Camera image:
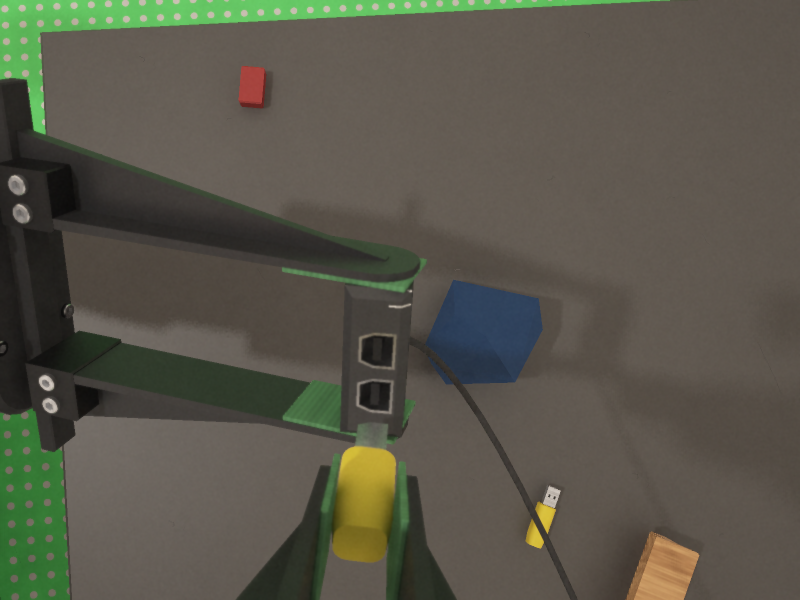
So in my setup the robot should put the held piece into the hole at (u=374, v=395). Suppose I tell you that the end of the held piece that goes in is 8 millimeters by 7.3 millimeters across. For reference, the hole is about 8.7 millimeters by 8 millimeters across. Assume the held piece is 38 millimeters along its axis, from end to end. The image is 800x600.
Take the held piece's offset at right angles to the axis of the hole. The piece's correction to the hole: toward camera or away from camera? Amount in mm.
Toward camera, 5 mm.

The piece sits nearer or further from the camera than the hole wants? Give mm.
Further, 5 mm.

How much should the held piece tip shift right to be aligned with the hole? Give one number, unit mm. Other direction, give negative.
-1

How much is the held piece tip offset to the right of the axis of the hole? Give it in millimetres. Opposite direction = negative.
1

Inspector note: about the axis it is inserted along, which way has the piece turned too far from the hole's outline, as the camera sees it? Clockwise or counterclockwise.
clockwise

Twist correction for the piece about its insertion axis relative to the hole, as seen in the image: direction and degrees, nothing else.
counterclockwise 4°

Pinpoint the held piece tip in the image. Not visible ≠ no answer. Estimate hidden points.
(371, 435)

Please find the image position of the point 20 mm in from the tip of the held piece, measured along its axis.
(365, 486)

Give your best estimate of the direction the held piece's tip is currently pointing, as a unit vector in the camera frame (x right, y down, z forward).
[0.03, -0.41, 0.91]

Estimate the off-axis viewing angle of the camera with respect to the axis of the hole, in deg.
31

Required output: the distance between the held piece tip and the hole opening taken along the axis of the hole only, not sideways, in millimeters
11

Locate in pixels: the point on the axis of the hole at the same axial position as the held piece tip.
(370, 418)

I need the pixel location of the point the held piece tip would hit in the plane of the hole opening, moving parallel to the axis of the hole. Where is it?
(375, 411)
